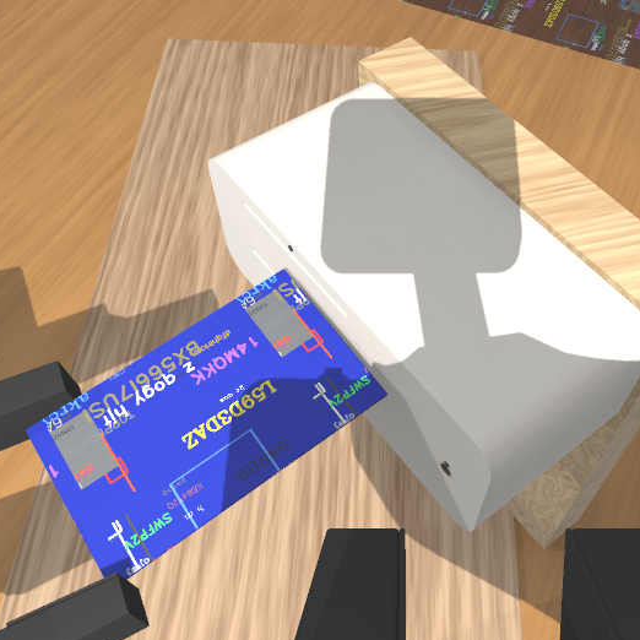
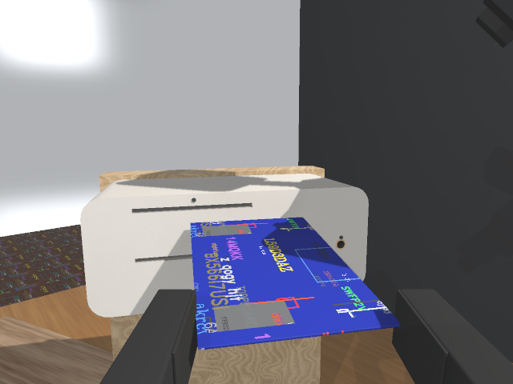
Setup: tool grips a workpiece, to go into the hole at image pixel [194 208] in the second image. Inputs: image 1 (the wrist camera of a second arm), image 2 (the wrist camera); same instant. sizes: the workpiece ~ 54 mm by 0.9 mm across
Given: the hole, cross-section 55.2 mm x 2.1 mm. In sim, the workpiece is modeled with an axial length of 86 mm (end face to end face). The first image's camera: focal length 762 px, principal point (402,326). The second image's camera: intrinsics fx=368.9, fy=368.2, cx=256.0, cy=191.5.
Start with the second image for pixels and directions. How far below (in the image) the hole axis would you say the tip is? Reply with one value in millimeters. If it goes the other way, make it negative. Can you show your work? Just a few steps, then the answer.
Tip at (248,220), hole at (194,208)
Gap along the axis ≈ 3.1 mm
Pushed straight in, it lands at (246,219)
Its miss has a component of 13.6 px down in the image
Scale that way ≈ 2.06 px/mm
Offset = 13.6 / 2.06 = 6.6 mm
Answer: +6.6
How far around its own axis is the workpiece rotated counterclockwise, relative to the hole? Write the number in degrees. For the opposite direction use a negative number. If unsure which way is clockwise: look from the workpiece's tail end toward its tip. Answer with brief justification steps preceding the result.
Across its tip, its midline runs from (193,223) to (299,217)
Matched to the hole, that would run from (193,223) to (299,217)
So it's rolled about 0°
Answer: 0
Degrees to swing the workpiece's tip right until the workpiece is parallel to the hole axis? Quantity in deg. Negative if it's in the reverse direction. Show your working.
Tip at (248,220)
50 mm back along its center line: (272,270)
If it were straight, that would be at (277,254)
The difference has a component of 4.2 px left
At about 2.81 px/mm, that's 4.2 / 2.81 = 1.5 mm
Its tail end leans asin(1.5 / 50) = 2° that way, so its tip points right
Answer: -2
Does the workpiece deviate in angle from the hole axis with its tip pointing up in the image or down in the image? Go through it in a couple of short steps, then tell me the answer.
Tip at (248,220)
50 mm back along its center line: (272,270)
If it were straight, that would be at (277,254)
The difference has a component of 16.1 px down in the image
At about 2.77 px/mm, that's 16.1 / 2.77 = 5.8 mm
Its tail end leans asin(5.8 / 50) = 7° that way, so its tip points up in the image
Answer: Up
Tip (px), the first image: (333,328)
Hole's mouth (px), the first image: (292,256)
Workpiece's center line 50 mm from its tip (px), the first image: (184,427)
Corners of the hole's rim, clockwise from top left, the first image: (242,200), (346,313), (346,317), (243,204)
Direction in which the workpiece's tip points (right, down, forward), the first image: [0.80, -0.54, 0.26]
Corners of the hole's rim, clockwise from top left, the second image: (132,208), (251,202), (251,207), (132,213)
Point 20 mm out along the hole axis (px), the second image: (197,217)
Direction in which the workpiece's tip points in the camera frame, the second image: [-0.19, -0.27, 0.94]
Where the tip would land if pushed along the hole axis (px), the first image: (341,323)
